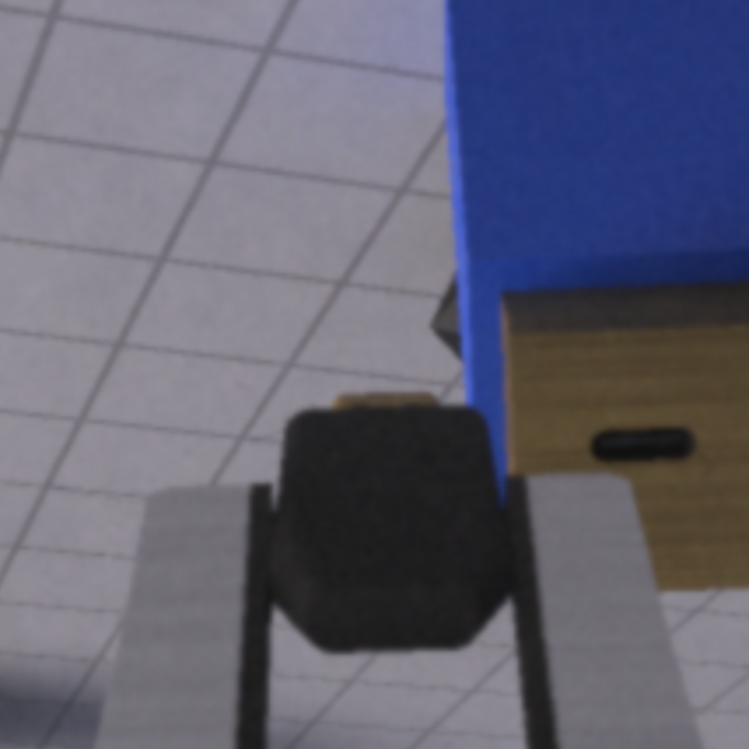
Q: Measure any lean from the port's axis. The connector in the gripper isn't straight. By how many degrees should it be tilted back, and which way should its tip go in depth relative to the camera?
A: 5°, tip toward the camera

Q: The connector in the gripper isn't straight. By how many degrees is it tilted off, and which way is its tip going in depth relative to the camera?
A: 5°, tip away from the camera

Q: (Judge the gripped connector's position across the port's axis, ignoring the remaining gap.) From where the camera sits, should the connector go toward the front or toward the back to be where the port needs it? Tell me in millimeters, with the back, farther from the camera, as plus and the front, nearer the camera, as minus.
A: +10 mm

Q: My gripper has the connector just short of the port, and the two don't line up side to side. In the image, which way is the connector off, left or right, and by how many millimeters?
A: Left, 19 mm

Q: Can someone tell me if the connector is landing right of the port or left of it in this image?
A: It's landing left of it.
